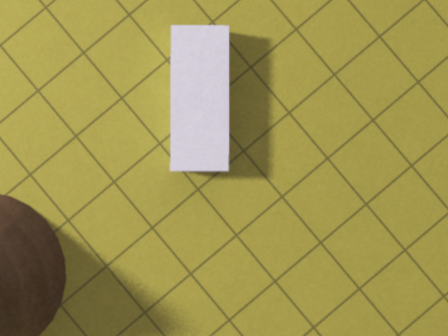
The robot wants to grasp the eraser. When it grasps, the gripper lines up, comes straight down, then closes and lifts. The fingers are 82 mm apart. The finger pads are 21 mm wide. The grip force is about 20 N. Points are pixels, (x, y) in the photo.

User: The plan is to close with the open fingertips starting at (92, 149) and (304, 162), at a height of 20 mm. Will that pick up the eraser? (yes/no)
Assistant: no
